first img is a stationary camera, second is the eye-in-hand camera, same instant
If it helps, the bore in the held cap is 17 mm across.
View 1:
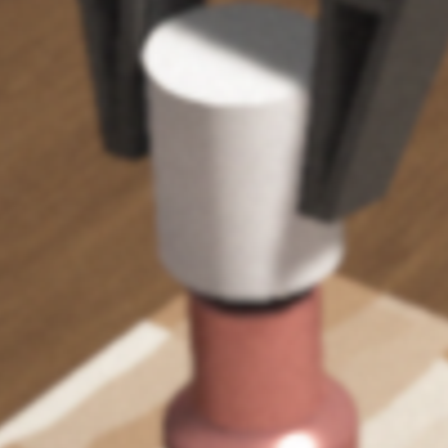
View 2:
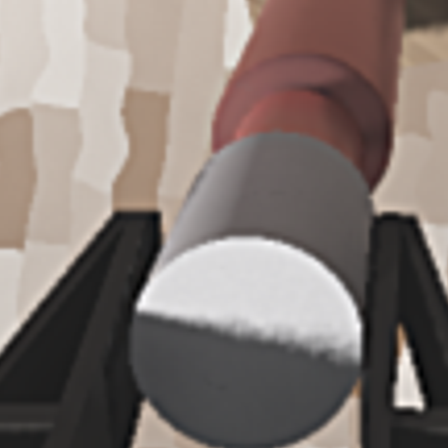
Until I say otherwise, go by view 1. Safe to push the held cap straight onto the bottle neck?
Yes. It's lined up and straight, so guide it straight on.
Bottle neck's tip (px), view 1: (252, 278)
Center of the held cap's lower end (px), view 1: (251, 247)
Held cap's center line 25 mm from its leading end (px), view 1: (241, 70)
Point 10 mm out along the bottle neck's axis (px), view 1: (249, 209)
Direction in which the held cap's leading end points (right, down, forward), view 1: [-0.04, 0.79, 0.61]
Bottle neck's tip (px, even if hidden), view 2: (284, 205)
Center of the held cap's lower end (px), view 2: (280, 221)
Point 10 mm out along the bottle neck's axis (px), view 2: (274, 243)
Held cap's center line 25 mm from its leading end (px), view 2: (250, 333)
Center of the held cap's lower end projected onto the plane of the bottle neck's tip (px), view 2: (284, 205)
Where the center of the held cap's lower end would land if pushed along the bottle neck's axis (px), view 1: (252, 278)
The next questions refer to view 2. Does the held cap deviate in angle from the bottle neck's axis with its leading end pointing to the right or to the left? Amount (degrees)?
0.0°
